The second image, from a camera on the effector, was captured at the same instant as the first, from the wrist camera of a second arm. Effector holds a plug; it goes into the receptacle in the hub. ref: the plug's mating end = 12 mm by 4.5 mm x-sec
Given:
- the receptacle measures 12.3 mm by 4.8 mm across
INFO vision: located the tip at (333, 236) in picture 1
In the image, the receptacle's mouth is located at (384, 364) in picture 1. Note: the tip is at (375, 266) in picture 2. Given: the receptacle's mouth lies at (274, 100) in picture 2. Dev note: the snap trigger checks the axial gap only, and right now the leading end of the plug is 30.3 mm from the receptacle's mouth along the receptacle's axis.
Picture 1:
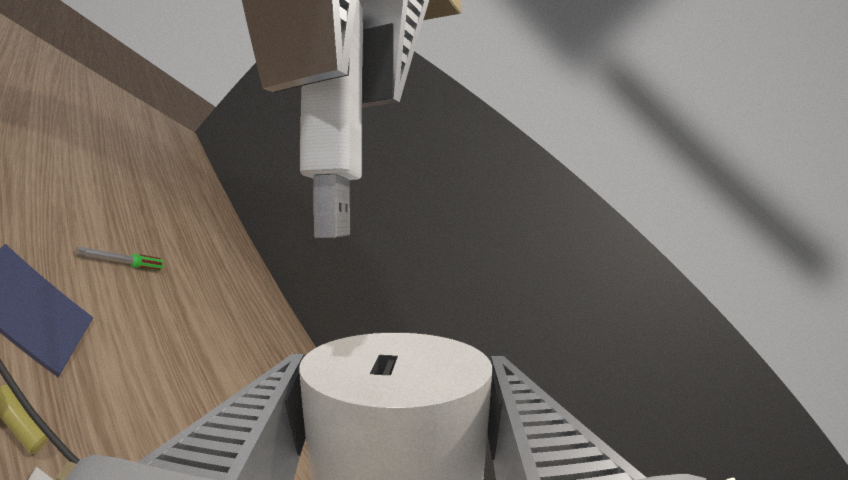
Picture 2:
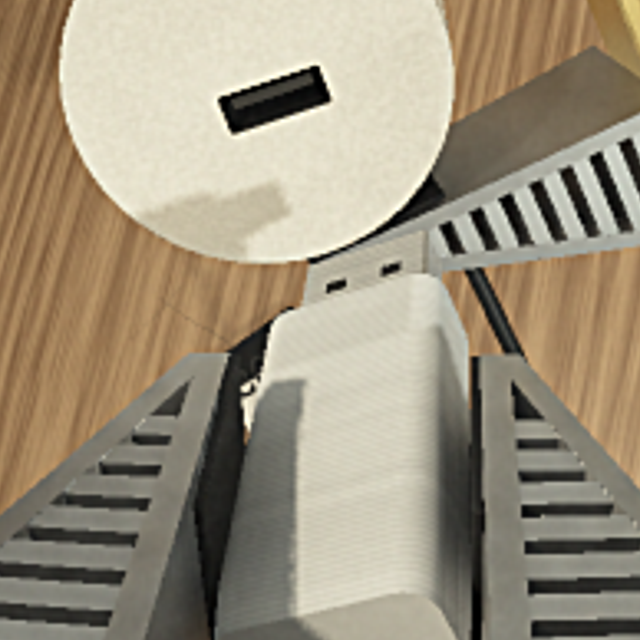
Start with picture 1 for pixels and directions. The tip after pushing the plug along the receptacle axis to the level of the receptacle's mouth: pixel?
(337, 376)
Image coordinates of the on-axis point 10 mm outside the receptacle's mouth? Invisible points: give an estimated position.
(384, 323)
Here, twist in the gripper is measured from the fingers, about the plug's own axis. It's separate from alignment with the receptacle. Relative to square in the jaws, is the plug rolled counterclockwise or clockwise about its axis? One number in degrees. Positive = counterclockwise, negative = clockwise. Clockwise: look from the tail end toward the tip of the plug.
+19.9
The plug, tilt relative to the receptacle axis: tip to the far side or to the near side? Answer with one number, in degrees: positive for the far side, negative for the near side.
-4.0
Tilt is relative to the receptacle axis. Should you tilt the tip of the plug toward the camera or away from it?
away
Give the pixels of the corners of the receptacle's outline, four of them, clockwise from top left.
(378, 354), (398, 355), (391, 375), (369, 374)
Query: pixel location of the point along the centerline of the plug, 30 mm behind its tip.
(333, 90)
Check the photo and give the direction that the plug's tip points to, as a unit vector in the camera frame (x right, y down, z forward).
[0.01, 1.00, 0.05]
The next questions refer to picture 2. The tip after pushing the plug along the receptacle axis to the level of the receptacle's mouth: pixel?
(374, 145)
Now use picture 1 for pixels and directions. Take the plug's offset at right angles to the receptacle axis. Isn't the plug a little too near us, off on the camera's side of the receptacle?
Yes
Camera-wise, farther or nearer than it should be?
Nearer
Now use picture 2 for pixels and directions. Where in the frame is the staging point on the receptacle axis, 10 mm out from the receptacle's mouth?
(268, 133)
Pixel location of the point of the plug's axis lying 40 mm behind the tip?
(350, 545)
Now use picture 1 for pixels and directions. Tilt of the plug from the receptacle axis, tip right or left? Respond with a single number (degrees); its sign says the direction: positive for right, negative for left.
+1.1
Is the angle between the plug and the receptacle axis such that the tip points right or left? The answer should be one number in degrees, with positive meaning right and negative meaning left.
+1.1
